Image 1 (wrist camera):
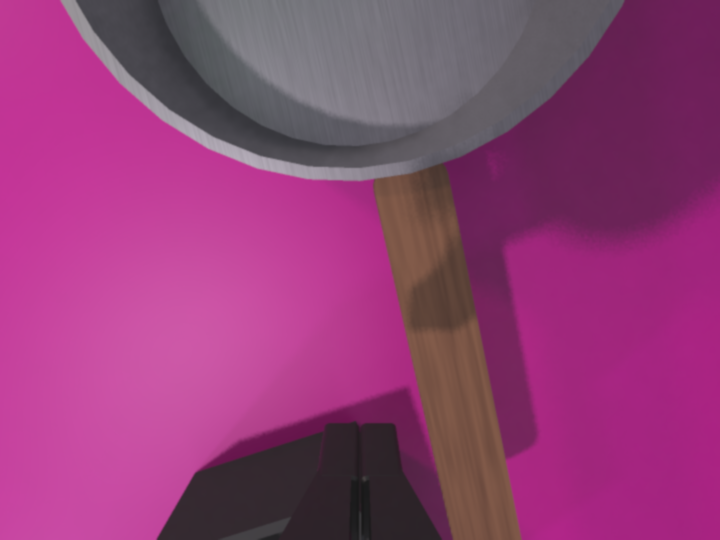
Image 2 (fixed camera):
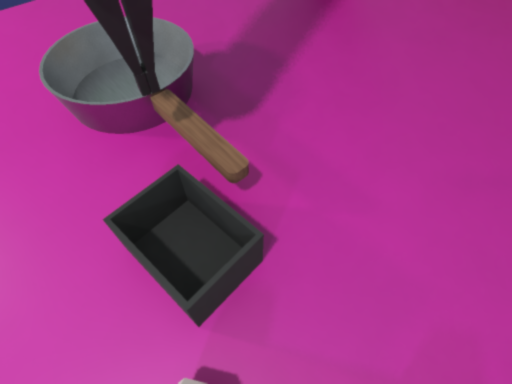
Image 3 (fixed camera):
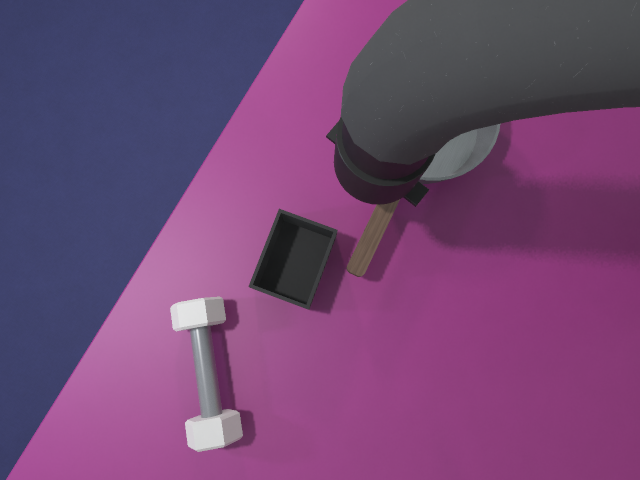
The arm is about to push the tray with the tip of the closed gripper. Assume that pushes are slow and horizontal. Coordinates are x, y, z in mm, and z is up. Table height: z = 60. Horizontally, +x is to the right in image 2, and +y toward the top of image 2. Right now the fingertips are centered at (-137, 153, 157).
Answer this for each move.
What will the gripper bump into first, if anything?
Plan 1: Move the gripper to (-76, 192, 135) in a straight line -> Nothing
